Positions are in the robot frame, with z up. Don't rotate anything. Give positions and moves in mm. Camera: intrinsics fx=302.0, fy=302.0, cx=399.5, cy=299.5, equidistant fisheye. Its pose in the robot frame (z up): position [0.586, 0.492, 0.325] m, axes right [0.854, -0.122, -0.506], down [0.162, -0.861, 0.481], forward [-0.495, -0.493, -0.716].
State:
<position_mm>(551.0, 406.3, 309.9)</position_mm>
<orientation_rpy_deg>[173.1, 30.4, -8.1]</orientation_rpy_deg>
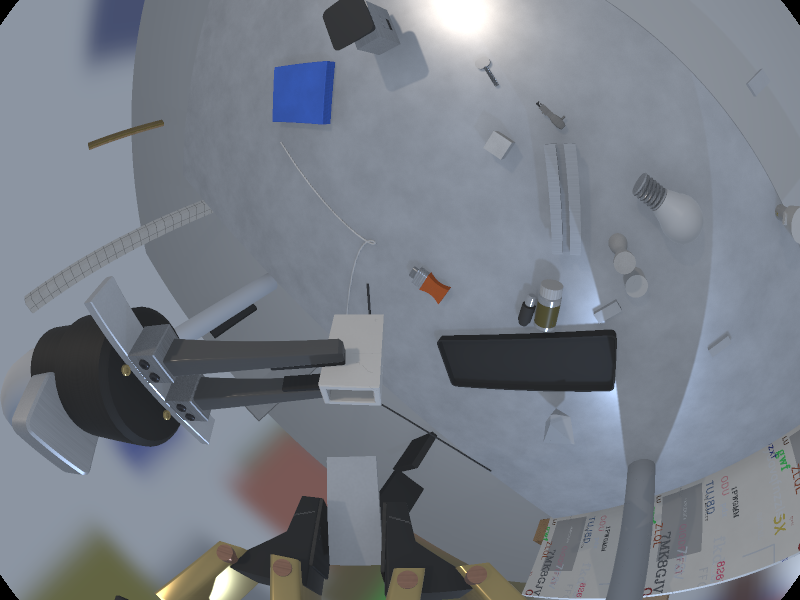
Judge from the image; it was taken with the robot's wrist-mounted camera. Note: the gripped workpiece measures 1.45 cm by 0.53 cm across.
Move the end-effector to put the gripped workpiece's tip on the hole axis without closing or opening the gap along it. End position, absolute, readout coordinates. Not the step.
(547.7, 404.0, 311.4)
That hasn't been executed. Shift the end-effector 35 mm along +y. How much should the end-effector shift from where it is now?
(0.0, 35.0, 0.0)
